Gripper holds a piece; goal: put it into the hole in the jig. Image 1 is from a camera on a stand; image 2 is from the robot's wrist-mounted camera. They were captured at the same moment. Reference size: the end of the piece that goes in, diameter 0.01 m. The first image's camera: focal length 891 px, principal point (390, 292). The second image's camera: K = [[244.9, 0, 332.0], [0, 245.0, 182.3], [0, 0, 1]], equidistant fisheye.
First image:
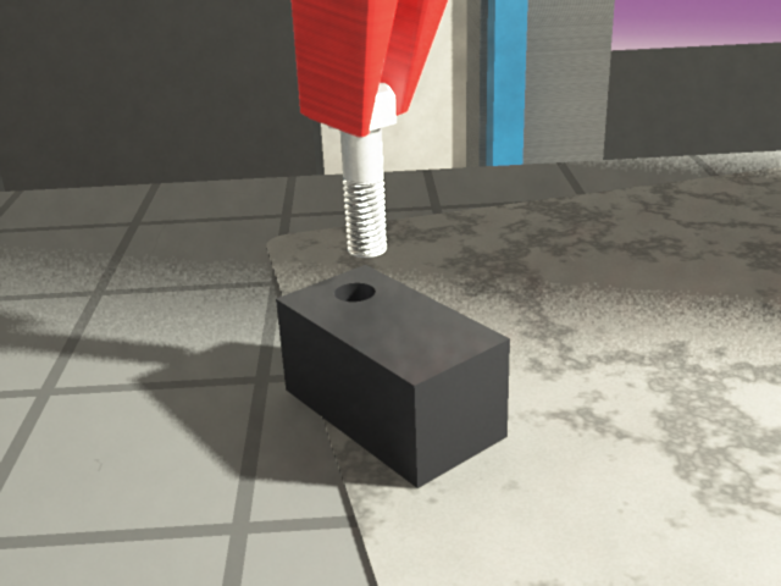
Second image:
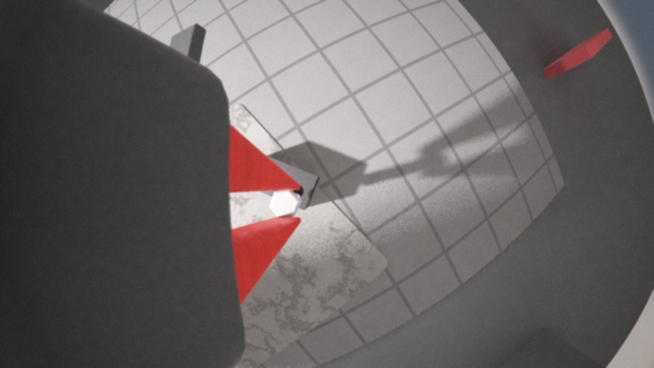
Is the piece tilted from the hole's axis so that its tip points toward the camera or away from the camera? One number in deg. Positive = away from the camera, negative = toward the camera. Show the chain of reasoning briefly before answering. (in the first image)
If it were straight, the piece would be seen about 65° from end-on
It's seen about 65° from end-on
Its rear end leans 65 - 65 = 0°
Answer: 0
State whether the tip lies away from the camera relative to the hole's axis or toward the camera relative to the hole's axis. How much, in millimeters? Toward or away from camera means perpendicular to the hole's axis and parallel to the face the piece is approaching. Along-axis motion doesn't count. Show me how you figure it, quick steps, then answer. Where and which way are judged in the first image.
Tip at (367, 249), hole at (354, 292)
Gap along the axis ≈ 9.0 mm
Pushed straight in, it lands at (368, 281)
Its miss has a component of 9.4 px away from the camera
Scale that way ≈ 1.79 px/mm
Offset = 9.4 / 1.79 = 5.3 mm
Answer: Away, 5.3 mm
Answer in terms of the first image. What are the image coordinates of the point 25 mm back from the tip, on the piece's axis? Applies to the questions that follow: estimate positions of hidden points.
(361, 154)
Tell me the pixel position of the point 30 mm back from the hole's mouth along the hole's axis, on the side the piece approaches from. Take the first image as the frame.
(347, 178)
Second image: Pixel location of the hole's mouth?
(297, 191)
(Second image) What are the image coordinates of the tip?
(294, 200)
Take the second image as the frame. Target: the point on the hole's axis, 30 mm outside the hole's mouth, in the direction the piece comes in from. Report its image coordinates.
(290, 192)
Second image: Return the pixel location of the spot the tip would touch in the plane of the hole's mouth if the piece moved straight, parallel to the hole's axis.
(296, 199)
